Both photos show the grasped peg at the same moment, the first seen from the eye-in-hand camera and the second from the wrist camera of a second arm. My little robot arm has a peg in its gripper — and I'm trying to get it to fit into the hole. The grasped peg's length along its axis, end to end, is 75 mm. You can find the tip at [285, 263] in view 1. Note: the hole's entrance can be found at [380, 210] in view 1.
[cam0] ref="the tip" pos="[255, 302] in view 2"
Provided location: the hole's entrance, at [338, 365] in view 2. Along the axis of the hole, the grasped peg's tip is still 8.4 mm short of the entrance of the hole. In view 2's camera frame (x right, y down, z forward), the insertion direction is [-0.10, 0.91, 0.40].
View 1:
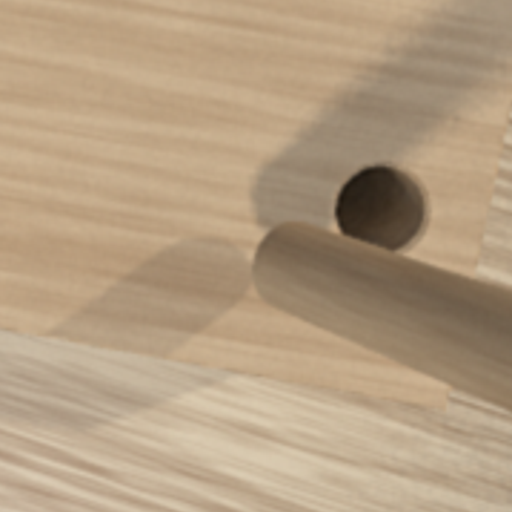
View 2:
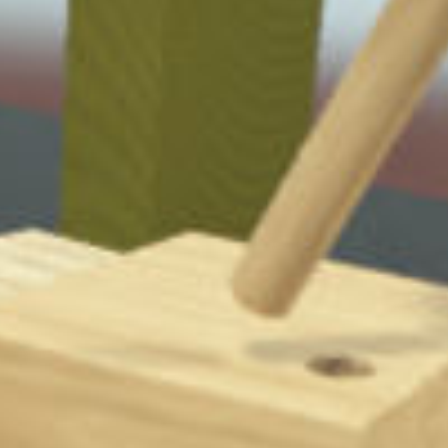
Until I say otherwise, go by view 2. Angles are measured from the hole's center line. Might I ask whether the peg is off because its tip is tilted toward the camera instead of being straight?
No
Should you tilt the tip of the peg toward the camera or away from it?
toward
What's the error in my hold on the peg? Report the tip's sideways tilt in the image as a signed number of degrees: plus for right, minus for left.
-23.3°
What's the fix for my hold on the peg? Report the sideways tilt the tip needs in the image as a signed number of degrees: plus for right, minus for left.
23.3°
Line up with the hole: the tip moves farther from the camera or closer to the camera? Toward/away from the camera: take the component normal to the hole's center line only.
farther
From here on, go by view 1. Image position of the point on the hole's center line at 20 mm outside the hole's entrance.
[422, 240]
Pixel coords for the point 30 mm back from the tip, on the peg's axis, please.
[469, 334]
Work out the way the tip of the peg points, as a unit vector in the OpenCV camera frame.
[-0.37, -0.15, 0.92]
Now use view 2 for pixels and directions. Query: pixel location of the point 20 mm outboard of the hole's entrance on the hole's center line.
[356, 225]
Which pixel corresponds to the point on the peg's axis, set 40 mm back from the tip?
[407, 43]
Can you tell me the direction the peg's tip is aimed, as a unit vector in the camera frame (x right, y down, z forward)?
[-0.47, 0.73, 0.49]
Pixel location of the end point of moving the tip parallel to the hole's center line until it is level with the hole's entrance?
[249, 359]
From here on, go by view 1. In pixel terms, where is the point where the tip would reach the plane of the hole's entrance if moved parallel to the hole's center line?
[274, 249]
